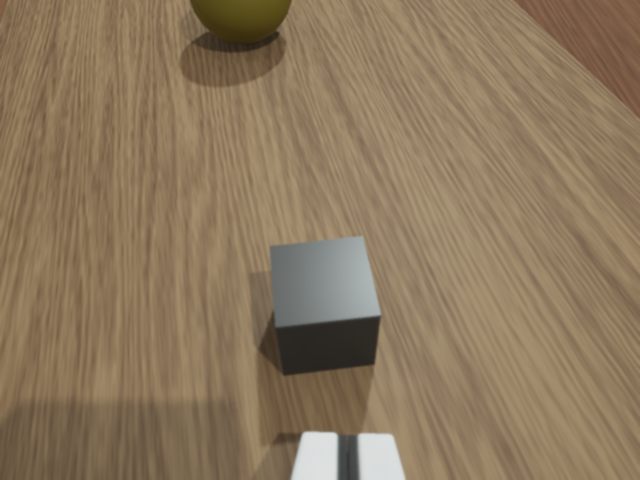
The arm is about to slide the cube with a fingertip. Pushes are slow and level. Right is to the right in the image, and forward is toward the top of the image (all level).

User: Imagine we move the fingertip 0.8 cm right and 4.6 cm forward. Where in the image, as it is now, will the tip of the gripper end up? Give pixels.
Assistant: (367, 296)

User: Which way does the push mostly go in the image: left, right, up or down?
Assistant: up

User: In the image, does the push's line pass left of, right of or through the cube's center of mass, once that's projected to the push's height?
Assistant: Right of it

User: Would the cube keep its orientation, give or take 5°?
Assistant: No.

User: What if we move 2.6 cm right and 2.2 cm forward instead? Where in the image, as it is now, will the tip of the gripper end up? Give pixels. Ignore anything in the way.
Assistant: (440, 370)
